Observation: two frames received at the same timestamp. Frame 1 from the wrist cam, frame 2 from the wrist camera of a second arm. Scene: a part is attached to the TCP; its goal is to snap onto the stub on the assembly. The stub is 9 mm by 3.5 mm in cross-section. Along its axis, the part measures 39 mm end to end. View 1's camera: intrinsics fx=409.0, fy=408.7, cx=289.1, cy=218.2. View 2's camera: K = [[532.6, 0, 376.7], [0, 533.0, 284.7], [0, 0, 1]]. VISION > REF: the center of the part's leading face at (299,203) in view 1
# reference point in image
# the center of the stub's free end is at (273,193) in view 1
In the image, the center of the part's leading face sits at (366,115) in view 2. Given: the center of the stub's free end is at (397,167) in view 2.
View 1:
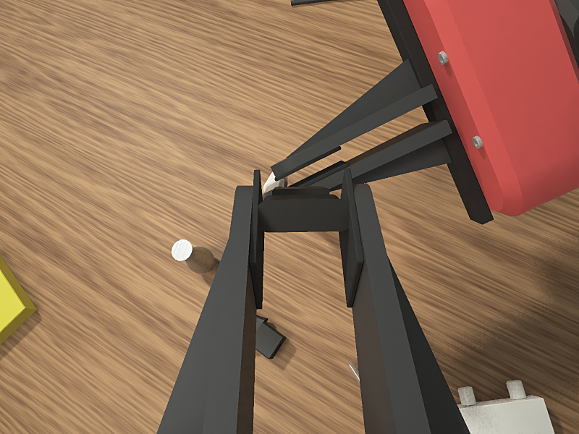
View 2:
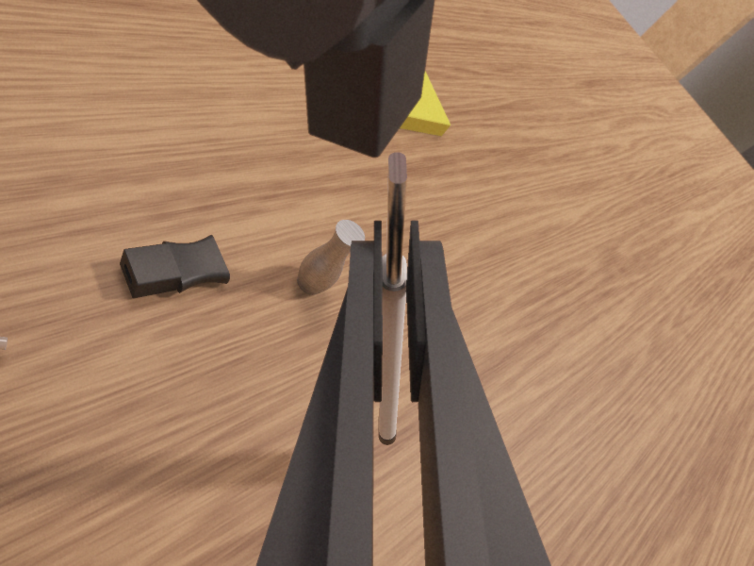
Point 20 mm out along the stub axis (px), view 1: (271,200)
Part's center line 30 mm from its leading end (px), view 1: (302,212)
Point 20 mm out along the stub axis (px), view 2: (401,72)
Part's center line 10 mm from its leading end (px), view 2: (369,56)
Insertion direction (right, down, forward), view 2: [0.00, 0.60, 0.80]
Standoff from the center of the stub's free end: 17.6 mm
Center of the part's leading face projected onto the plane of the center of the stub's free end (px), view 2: (368,196)
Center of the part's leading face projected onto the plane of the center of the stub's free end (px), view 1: (297,197)
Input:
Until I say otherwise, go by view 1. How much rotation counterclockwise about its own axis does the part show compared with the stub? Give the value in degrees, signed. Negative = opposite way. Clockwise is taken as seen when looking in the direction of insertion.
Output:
-25
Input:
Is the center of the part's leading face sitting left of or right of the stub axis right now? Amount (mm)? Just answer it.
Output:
Right, 9.7 mm
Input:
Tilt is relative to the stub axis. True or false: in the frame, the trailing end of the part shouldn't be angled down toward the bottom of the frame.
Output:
False
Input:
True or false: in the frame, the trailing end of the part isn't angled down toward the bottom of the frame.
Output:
True
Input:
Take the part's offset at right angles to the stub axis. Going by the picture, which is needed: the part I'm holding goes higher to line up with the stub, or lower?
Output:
higher
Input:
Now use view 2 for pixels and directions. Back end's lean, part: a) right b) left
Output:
a
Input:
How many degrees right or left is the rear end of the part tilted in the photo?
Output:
3° right.
